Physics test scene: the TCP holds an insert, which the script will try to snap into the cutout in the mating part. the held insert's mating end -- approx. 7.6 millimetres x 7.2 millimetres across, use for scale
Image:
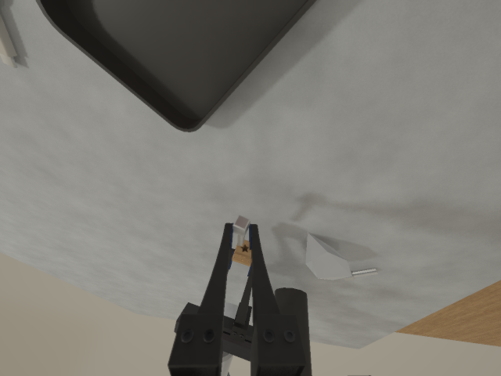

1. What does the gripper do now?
Turn the insert 7° counterclockwise, as seen from its tail end. Shift the insert 5.5 mm right and 0.9 mm toward the camera. Then slide it straight in.
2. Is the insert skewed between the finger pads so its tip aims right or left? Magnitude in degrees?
Right, 1°
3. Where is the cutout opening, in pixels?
x=245, y=248
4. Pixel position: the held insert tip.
x=240, y=243
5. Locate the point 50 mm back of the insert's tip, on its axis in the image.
x=241, y=222
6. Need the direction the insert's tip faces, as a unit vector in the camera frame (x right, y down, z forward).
[-0.08, 0.56, 0.83]
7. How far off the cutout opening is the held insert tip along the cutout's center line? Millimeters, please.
Can't tell exactly from this far: probably 0 to 16 mm. A closer look would settle it.
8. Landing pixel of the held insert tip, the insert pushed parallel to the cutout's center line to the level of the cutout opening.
x=239, y=246
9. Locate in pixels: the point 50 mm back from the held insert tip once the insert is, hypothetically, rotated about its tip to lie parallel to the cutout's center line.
x=242, y=221
